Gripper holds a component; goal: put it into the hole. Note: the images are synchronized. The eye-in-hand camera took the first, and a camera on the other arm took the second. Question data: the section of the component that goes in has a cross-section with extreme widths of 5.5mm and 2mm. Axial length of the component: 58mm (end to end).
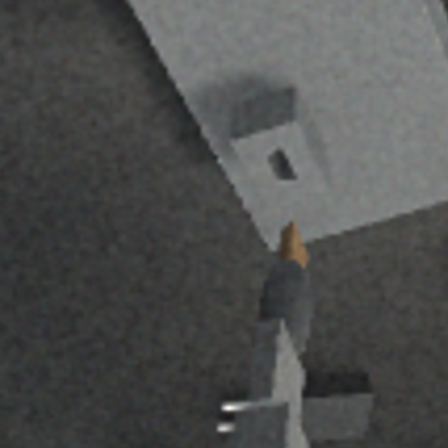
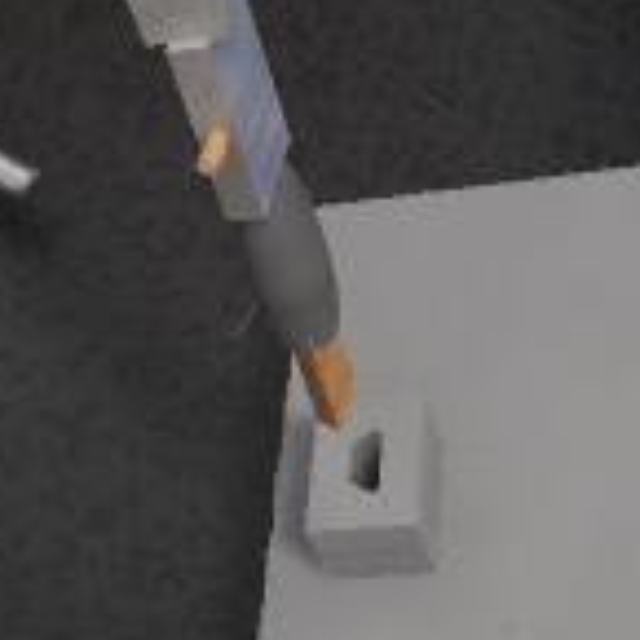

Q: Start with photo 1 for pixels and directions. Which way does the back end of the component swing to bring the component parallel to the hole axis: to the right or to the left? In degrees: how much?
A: 3° right
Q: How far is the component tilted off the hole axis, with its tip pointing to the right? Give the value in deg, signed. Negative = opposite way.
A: +3
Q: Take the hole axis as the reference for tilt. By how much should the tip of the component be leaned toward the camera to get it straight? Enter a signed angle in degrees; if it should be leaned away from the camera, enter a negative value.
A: 9°
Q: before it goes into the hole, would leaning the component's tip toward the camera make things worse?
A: no
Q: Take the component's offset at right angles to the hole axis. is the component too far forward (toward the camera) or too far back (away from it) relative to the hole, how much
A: too far back, 1.9 mm
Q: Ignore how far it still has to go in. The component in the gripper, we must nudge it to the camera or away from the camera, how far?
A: To the camera, 1.9 mm.
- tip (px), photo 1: (293, 238)
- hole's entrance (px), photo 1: (280, 166)
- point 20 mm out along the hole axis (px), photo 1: (278, 276)
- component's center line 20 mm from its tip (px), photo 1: (282, 341)
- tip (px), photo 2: (335, 404)
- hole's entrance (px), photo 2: (365, 461)
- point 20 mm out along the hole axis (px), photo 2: (295, 309)
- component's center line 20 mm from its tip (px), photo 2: (264, 193)
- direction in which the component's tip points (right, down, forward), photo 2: [0.28, 0.67, 0.68]
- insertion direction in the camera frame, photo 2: [0.31, 0.54, 0.78]
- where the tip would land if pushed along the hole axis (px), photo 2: (373, 486)
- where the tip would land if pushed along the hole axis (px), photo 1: (293, 177)
